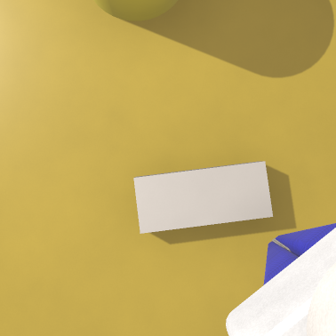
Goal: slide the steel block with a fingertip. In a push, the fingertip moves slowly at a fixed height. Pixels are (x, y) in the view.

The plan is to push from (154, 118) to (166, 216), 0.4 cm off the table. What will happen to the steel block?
It slides, and turns counterclockwise by about 40° (seen from above).
